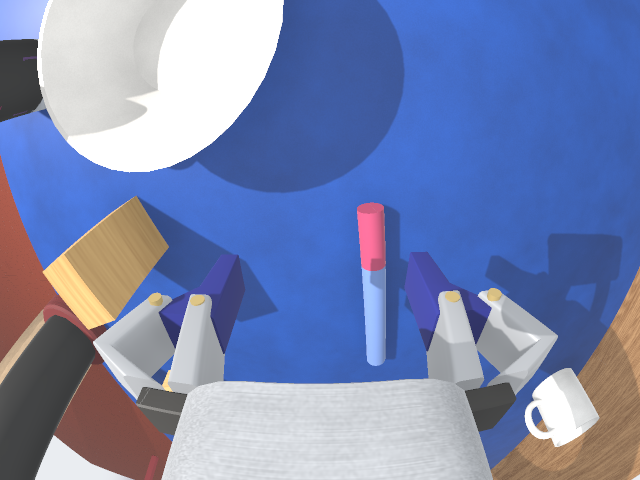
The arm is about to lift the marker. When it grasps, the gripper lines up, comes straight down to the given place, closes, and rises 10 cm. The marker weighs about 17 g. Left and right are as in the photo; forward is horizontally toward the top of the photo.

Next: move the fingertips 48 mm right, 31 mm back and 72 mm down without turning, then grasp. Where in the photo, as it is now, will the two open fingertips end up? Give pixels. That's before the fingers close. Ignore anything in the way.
(348, 247) and (442, 245)

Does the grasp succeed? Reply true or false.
true

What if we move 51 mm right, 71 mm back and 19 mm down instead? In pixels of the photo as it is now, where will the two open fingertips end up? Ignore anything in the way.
(356, 354) and (458, 346)

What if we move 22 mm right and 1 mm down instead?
(298, 272) and (456, 268)

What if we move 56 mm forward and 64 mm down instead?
(261, 108) and (386, 106)

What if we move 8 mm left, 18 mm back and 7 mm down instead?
(234, 297) and (379, 296)
